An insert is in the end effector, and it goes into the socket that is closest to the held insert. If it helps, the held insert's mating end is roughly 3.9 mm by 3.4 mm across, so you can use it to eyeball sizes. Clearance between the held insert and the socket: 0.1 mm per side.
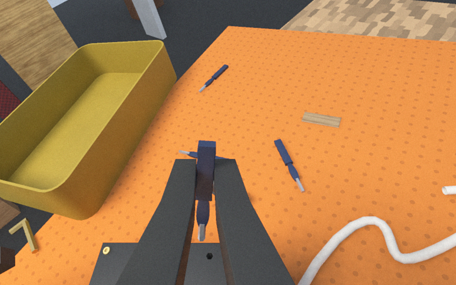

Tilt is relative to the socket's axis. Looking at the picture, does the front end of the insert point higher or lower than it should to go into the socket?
lower

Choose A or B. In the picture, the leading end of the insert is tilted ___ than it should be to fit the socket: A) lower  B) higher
A

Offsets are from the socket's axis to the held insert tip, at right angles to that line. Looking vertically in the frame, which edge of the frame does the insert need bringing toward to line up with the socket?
The bottom edge

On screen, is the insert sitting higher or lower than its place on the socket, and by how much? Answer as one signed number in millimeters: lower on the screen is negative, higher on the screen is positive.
+2 mm

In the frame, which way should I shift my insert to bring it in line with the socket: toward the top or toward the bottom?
bottom

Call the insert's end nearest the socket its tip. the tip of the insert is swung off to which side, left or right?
left

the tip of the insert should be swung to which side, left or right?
right
